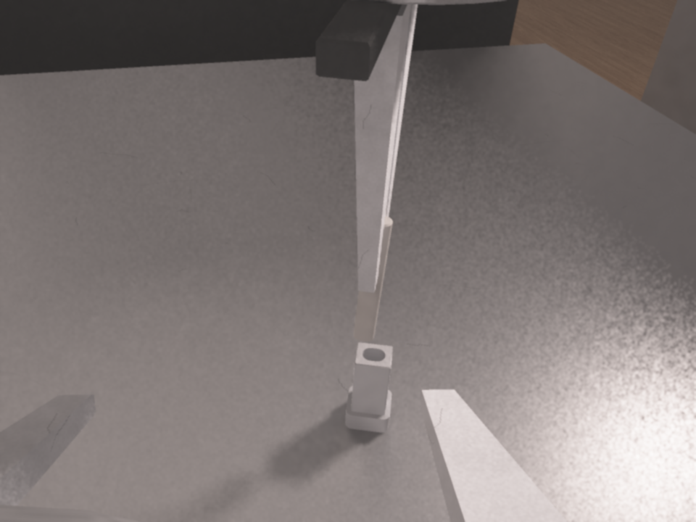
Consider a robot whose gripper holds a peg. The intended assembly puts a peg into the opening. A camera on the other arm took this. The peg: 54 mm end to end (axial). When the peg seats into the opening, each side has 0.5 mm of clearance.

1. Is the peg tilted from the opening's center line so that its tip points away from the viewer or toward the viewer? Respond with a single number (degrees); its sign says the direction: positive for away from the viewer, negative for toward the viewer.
3

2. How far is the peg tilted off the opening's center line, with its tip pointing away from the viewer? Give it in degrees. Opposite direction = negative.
3

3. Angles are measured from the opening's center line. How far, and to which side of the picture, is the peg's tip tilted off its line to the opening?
2° to the left

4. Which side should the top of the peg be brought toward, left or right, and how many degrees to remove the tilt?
Left, 2°
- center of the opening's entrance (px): [373, 354]
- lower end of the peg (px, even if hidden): [363, 336]
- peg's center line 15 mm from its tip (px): [367, 307]
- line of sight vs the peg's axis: 42°
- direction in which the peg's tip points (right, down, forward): [-0.08, 0.75, 0.66]
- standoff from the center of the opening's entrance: 9.2 mm
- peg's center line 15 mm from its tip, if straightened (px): [365, 306]
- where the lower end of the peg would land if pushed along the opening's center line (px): [362, 353]
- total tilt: 4°
